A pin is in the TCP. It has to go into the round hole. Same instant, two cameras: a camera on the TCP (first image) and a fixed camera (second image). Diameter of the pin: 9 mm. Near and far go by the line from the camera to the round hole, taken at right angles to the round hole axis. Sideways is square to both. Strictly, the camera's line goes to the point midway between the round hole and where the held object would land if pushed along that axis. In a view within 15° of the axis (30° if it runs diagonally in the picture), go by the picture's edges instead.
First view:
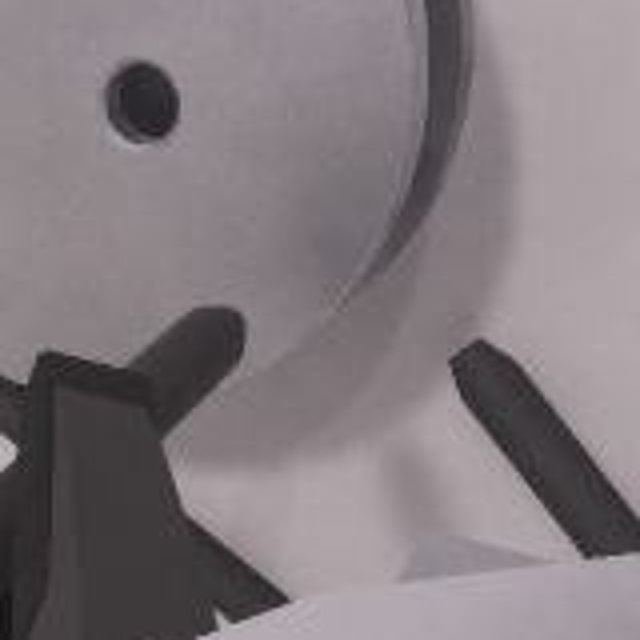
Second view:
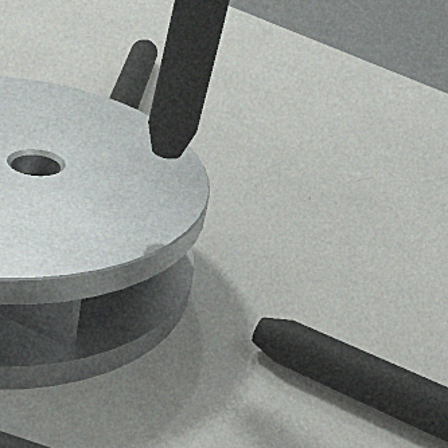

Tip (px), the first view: (225, 326)
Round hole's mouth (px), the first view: (137, 105)
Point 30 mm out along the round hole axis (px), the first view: (22, 156)
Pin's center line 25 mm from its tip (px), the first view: (145, 400)
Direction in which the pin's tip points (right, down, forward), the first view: [0.47, -0.42, 0.78]
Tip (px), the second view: (166, 152)
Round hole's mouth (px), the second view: (36, 162)
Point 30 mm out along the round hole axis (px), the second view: (49, 25)
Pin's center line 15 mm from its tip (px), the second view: (183, 77)
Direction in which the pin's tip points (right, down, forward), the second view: [-0.10, 0.84, 0.53]
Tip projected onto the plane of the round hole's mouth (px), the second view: (155, 215)
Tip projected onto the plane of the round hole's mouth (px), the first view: (268, 295)
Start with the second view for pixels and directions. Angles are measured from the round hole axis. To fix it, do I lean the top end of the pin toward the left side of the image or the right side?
Left side
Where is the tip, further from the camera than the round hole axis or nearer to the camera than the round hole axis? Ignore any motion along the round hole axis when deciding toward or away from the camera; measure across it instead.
Nearer
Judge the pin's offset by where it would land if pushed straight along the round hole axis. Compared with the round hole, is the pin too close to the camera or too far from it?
Too close
